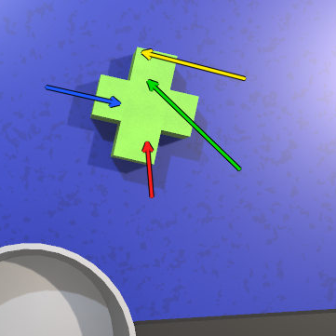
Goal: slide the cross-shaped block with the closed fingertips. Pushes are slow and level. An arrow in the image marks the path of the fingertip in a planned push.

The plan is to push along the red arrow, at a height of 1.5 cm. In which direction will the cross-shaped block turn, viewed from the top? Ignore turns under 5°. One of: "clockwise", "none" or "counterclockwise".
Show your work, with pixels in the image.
The push goes from [151, 196] to [147, 143].
In the image, it goes mostly up.
The center of mass is at [143, 107].
The push's line passes through the center of mass.
Pushing up, through the center of mass, slides it with almost no turn.
Answer: none
